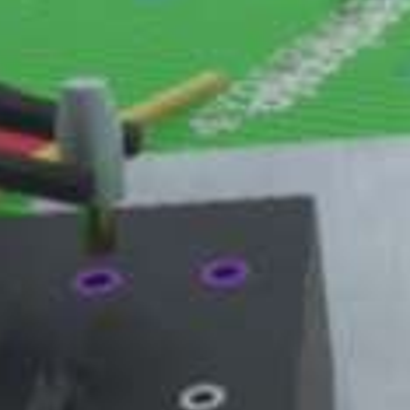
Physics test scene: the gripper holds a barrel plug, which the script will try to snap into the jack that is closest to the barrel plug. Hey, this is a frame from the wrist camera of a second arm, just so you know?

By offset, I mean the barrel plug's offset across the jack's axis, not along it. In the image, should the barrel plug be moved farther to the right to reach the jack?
No

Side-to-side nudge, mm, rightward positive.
-1.6 mm

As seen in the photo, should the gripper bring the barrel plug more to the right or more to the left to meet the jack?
It should bring it more to the left.

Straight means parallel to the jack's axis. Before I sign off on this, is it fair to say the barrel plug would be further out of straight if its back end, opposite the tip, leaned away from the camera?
Yes

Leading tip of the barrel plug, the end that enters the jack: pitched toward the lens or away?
Toward the lens

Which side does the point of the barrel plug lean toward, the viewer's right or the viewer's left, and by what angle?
The viewer's left, 5°

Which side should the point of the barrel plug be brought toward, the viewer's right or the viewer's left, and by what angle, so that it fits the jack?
The viewer's right, 5°

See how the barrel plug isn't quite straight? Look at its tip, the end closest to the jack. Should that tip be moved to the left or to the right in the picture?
Right
